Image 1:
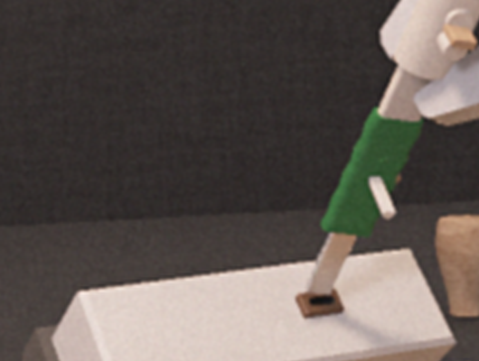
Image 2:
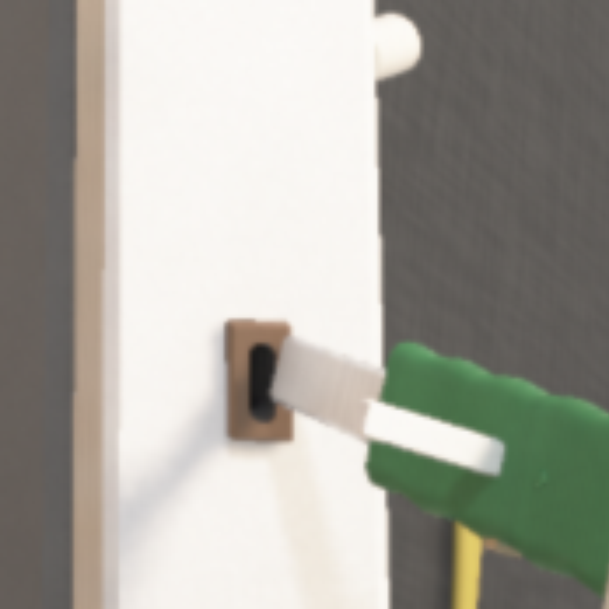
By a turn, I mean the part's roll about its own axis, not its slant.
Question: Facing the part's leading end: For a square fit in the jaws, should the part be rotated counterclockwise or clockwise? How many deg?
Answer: 18° clockwise
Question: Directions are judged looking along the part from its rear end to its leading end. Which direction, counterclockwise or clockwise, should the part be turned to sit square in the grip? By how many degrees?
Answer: 18° counterclockwise
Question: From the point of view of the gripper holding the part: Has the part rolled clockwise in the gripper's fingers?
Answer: Yes
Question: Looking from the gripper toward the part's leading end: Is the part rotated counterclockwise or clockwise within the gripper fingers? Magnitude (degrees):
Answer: 18° clockwise
